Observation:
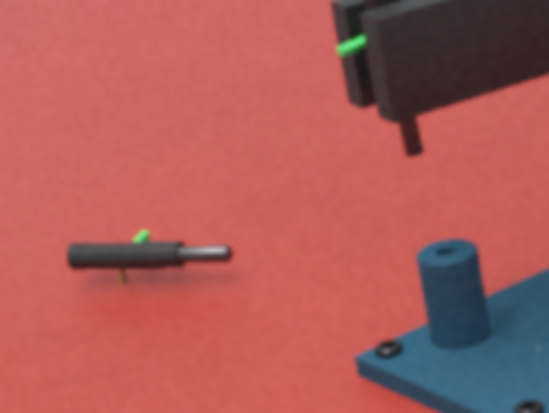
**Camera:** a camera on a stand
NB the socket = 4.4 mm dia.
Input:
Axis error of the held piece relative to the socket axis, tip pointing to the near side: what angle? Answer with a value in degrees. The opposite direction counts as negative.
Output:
-1
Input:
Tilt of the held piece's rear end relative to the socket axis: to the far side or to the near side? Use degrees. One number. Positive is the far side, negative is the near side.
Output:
-1
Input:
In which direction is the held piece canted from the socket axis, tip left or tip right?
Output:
right
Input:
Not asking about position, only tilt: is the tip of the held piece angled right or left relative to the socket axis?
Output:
right
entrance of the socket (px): (446, 250)
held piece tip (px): (414, 153)
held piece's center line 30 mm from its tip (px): (383, 13)
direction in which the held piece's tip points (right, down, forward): [0.16, 0.85, 0.50]
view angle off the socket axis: 68°
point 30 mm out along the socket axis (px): (423, 115)
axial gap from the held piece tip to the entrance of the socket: 23 mm
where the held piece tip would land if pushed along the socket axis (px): (432, 255)
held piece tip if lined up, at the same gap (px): (429, 148)
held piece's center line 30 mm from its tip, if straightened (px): (390, 11)
